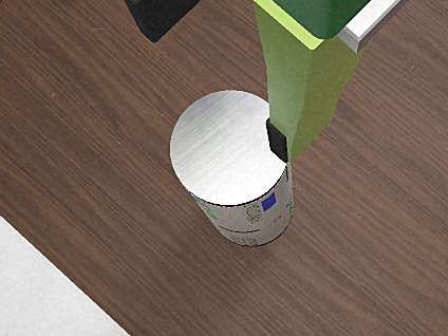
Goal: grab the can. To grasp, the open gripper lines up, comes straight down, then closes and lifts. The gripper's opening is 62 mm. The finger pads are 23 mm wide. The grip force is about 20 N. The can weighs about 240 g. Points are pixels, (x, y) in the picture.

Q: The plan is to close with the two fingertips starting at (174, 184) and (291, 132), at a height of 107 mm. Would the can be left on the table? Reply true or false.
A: false
